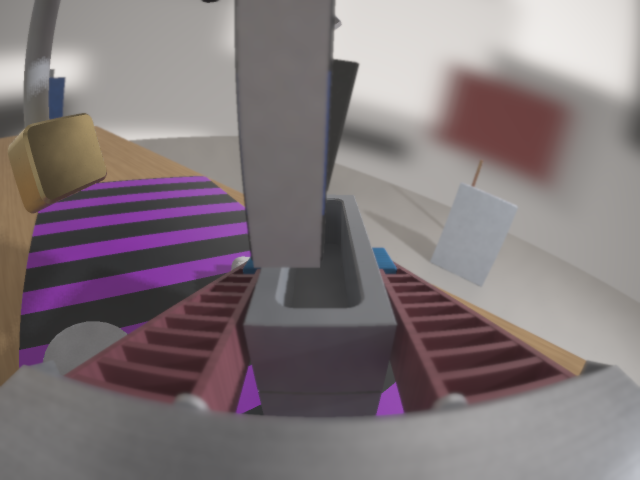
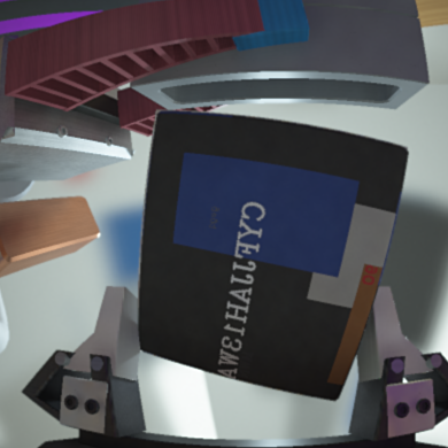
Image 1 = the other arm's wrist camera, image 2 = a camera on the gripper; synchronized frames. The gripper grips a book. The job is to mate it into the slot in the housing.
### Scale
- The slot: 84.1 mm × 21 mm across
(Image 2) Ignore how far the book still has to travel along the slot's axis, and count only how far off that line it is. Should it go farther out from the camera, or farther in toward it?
Farther out from the camera, 10 mm.
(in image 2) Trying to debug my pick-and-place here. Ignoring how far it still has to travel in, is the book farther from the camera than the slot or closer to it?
Closer
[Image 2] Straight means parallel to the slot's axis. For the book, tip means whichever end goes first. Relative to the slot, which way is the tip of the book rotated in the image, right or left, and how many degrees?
Right, 9 degrees
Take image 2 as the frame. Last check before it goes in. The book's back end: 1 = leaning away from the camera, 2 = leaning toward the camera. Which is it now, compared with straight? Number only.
1
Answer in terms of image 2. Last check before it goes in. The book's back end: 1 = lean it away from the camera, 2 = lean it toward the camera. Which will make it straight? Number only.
2
